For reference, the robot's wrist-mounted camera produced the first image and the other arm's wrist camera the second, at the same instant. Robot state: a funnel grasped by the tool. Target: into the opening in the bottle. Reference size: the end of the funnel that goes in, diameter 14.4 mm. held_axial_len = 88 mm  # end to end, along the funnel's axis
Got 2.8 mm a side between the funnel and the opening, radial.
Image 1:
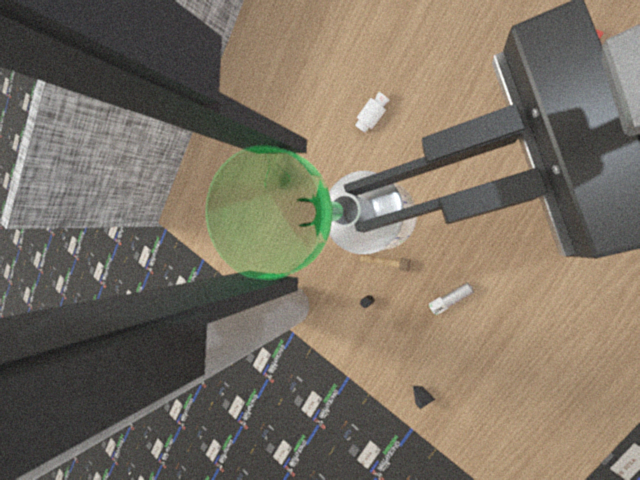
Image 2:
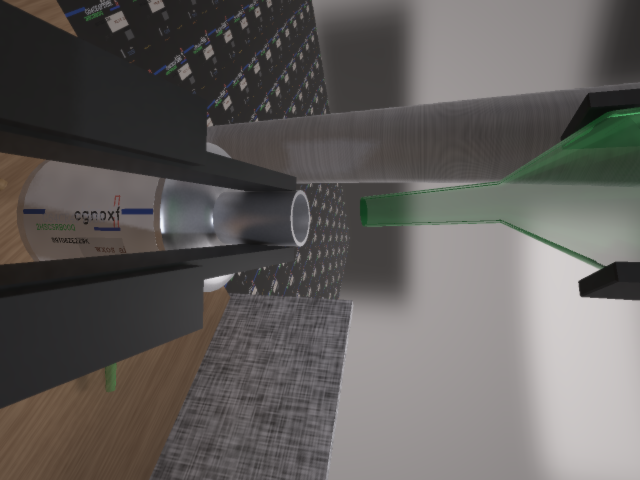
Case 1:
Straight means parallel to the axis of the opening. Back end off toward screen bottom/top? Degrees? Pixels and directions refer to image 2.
Toward screen top, 4°
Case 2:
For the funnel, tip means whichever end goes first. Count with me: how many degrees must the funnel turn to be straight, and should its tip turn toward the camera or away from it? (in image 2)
2 degrees, toward the camera.
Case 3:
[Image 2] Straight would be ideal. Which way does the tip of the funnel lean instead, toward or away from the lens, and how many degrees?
Away from the lens, 2°
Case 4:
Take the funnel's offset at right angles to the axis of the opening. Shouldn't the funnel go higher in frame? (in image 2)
No
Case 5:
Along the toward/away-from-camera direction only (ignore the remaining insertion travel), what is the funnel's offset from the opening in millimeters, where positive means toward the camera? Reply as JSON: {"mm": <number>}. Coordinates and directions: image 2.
{"mm": 2}
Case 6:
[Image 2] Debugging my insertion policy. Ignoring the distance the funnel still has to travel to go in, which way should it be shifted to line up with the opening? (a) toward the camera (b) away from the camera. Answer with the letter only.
b
